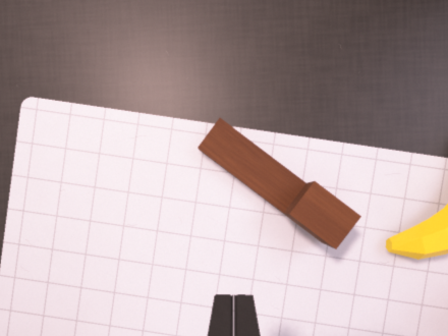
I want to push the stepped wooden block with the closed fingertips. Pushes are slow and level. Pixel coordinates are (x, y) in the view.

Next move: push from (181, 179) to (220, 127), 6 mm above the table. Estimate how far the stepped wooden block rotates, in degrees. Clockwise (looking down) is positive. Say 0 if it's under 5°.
20
